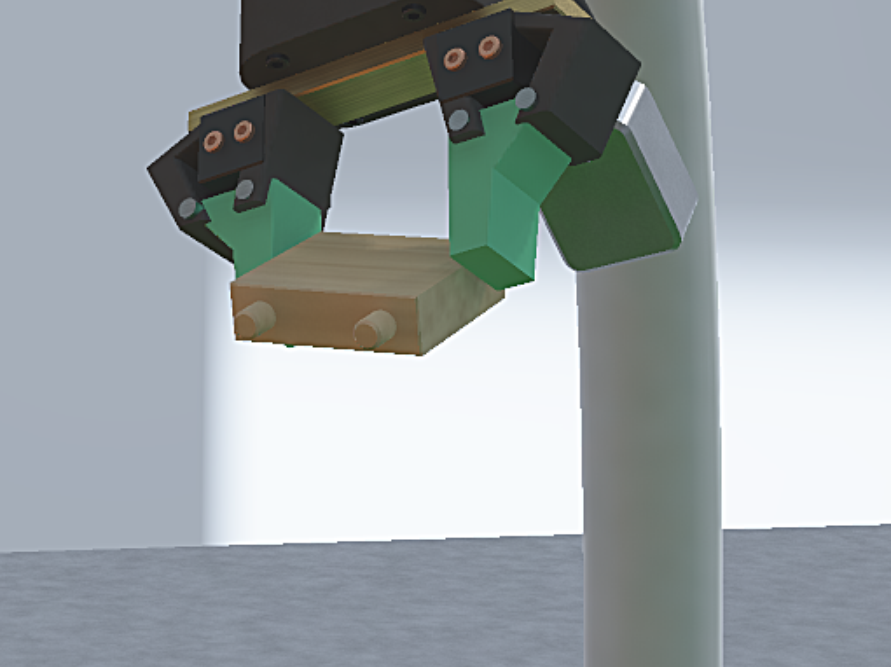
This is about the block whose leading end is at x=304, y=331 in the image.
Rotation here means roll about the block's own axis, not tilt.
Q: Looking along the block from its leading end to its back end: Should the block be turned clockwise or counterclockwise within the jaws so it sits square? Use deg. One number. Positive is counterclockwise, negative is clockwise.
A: +18
